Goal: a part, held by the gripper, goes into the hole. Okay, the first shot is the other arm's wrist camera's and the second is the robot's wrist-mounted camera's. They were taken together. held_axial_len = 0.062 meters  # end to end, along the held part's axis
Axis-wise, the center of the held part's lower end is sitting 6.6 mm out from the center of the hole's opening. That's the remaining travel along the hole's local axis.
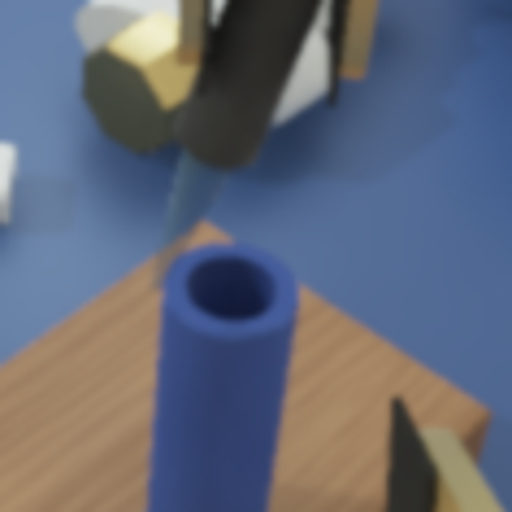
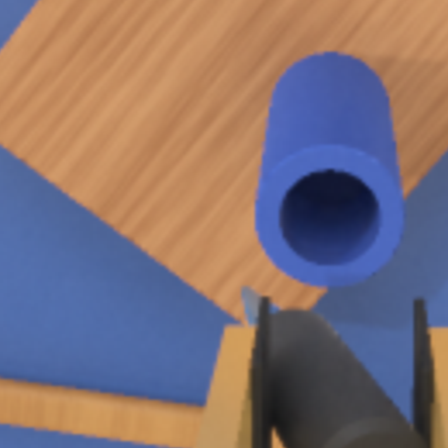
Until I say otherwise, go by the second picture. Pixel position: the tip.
(246, 291)

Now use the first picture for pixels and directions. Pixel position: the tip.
(155, 286)

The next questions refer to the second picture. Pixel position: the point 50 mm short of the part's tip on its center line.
(343, 433)

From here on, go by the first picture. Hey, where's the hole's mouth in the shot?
(231, 287)

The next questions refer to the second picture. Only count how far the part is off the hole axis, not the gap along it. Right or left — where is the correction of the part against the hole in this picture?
Right

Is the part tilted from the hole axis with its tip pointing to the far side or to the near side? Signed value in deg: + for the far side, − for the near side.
+6

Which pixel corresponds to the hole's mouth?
(329, 218)

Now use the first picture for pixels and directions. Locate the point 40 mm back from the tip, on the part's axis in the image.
(249, 59)

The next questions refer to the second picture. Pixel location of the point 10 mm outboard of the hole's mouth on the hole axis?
(329, 244)

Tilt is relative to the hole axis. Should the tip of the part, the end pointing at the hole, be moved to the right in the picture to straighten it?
Yes

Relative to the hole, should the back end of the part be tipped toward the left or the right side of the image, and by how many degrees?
Toward the left side, 14 degrees

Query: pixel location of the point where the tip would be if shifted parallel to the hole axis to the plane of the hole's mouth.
(248, 272)

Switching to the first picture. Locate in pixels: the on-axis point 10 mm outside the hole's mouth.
(237, 238)

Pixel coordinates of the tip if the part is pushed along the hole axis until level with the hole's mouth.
(153, 319)

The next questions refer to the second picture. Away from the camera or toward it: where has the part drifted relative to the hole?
Away from it
